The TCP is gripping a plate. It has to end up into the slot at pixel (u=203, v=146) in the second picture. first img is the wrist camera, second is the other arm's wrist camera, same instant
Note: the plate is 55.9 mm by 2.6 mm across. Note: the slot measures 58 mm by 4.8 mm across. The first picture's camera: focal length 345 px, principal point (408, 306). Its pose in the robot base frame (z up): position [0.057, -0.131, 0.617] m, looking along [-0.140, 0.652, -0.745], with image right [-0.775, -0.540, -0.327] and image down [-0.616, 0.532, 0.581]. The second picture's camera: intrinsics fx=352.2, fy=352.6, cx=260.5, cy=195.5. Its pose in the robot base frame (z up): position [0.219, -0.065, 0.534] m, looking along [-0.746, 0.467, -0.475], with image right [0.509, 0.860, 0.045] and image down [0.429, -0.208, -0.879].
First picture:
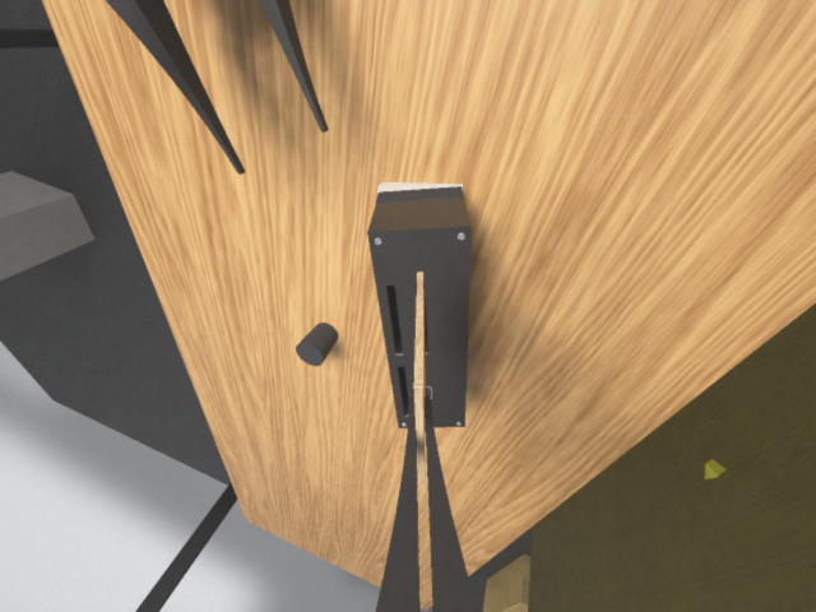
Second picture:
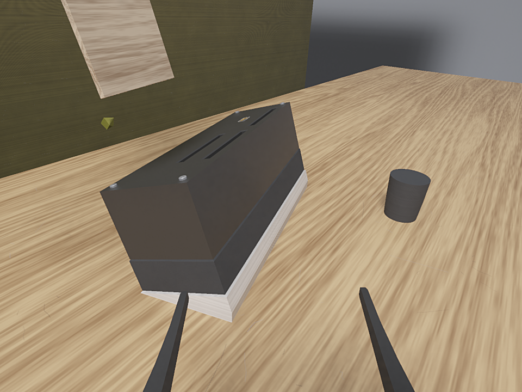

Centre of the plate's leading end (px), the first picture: (421, 321)
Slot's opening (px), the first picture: (422, 321)
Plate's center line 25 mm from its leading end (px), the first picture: (421, 357)
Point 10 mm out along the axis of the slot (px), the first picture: (422, 331)
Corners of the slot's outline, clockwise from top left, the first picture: (416, 284), (424, 284), (428, 353), (421, 353)
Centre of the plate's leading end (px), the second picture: (142, 87)
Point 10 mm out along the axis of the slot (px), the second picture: (198, 131)
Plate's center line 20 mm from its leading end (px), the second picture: (127, 47)
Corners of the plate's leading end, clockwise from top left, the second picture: (100, 98), (170, 78), (174, 77), (104, 97)
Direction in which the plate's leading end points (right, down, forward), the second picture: [0.23, 0.90, 0.38]
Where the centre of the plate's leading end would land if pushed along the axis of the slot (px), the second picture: (170, 167)
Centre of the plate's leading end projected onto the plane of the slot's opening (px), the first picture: (421, 273)

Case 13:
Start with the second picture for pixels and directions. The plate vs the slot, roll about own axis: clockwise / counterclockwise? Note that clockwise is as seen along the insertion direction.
Clockwise

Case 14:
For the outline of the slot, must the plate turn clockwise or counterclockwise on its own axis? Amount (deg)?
2° counterclockwise

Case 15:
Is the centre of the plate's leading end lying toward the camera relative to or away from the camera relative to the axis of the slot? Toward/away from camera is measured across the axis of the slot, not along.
Toward

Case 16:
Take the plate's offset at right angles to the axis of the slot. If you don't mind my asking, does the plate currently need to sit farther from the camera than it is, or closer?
farther

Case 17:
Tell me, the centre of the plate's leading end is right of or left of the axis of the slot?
Left

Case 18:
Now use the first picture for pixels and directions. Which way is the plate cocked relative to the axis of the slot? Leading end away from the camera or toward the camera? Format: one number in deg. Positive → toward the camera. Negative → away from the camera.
0

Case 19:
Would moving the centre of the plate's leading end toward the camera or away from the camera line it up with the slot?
Away
